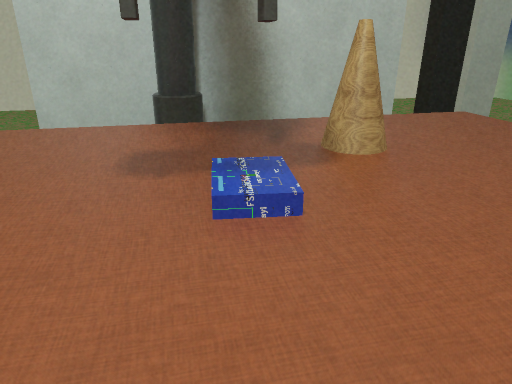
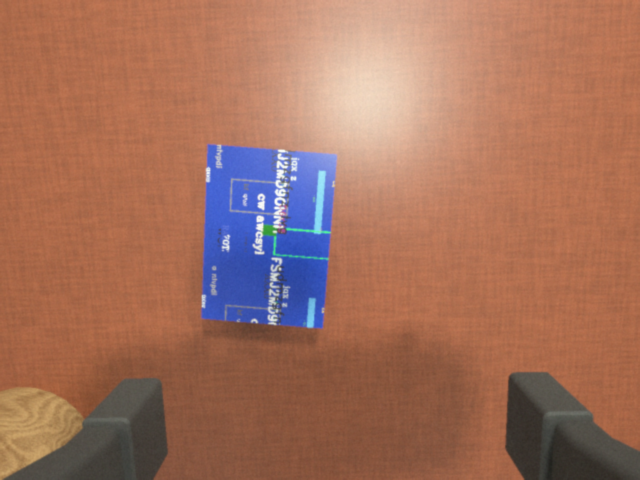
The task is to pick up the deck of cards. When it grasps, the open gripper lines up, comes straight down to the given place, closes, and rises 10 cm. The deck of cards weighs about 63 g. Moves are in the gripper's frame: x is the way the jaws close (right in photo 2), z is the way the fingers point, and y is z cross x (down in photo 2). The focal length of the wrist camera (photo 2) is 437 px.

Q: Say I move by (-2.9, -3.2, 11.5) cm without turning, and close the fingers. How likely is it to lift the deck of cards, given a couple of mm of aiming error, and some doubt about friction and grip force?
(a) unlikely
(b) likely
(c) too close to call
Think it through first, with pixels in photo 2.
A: Open fingertips: (186, 226) and (353, 222)
Their height above the table: 0.4 cm
Way in: clear.
The fingers overlap it by 1.2 cm from their tips.
Width at the pads: 5.9 cm
Once gripped, the pads press on it about 5° from head-on.
Weight: about 63 g
Center of mass: (269, 236), 0.6 cm horizontally from the middle of where it's gripped
The pads can hold that.
Answer: b

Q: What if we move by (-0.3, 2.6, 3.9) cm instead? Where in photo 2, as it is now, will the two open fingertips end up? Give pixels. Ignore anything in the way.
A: (206, 422) and (448, 419)

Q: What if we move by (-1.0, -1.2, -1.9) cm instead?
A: (76, 415) and (494, 409)
